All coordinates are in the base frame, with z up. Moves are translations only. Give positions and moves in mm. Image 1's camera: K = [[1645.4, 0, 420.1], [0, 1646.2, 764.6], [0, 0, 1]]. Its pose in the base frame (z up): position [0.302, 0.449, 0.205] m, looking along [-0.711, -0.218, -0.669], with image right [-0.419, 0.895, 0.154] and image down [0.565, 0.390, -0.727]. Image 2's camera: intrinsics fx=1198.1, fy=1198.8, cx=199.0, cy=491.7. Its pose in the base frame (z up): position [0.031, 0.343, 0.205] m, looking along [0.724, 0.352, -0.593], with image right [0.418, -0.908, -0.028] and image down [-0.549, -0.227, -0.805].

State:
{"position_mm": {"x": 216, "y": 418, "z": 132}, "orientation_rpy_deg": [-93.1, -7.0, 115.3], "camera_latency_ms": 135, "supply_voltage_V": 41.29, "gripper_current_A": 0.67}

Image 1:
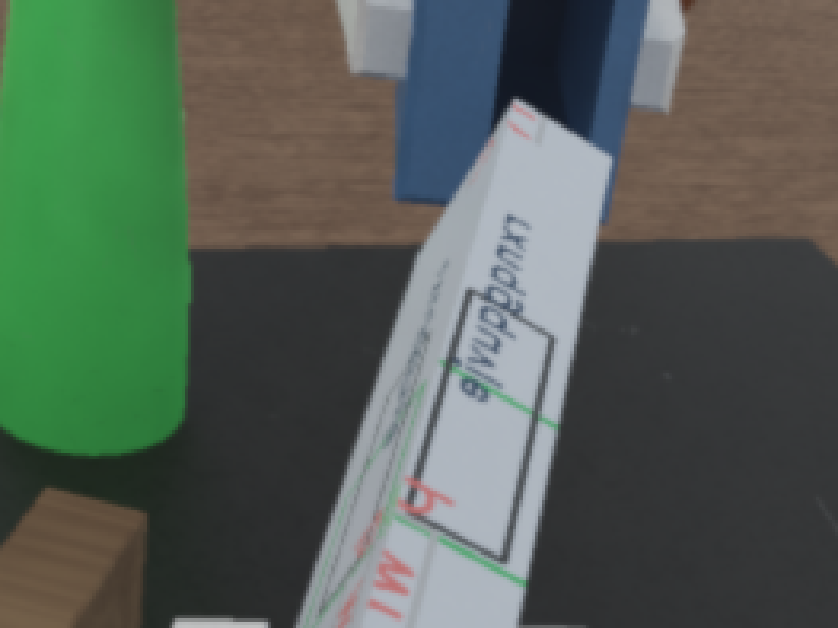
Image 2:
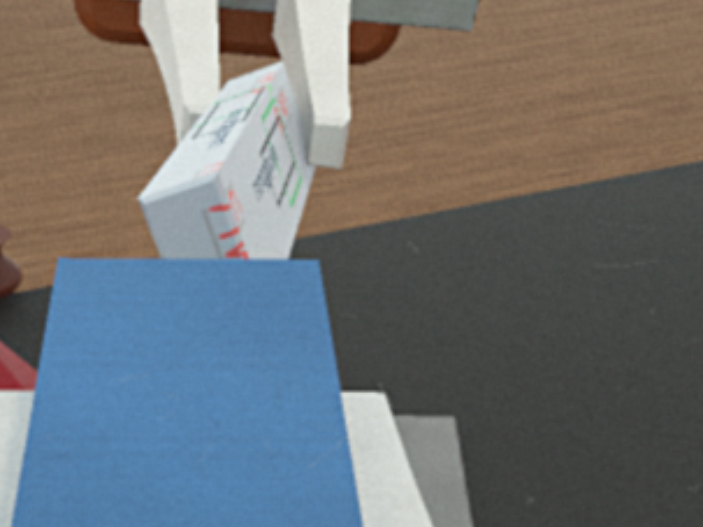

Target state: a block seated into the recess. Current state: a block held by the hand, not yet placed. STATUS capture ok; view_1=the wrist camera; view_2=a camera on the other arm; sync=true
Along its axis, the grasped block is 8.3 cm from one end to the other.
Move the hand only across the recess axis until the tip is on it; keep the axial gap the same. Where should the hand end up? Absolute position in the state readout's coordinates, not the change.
{"x": 214, "y": 422, "z": 135}
